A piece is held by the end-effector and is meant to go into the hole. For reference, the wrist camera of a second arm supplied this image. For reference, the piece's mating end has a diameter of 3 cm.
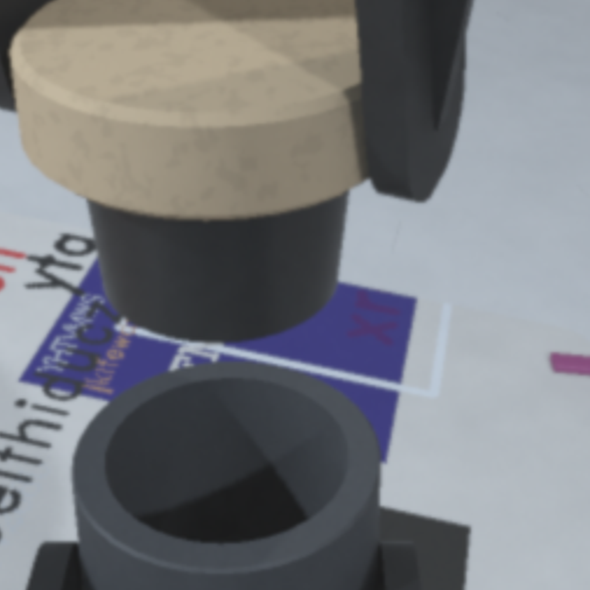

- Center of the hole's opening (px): (227, 453)
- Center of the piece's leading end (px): (221, 273)
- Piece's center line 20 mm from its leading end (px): (216, 119)
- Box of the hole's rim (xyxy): [104, 378, 348, 542]
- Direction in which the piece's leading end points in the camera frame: [0.00, 0.88, 0.47]
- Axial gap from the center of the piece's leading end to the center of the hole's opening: 27.1 mm
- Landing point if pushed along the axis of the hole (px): (227, 453)
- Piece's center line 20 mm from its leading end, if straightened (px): (216, 119)
